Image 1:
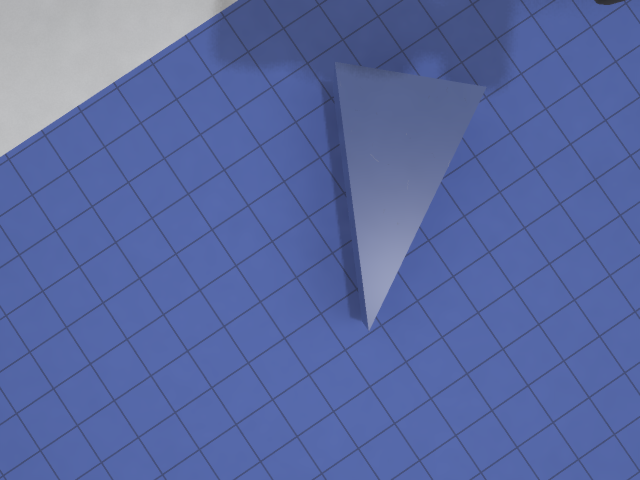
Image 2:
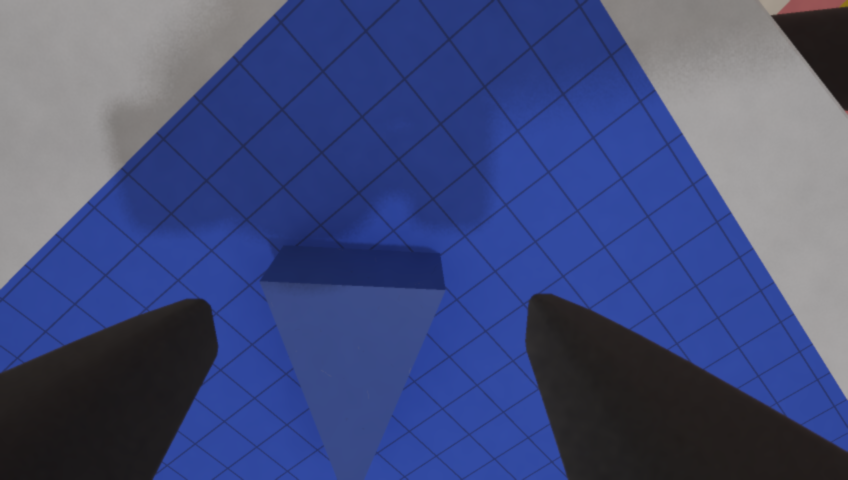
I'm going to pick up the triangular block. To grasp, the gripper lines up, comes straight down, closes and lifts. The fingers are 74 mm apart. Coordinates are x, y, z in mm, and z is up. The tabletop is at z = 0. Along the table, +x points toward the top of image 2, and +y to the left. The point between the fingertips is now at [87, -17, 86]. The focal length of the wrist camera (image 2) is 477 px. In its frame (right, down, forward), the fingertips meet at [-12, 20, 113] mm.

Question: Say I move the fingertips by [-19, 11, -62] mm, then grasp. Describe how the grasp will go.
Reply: It's held firmly, and lifts cleanly.
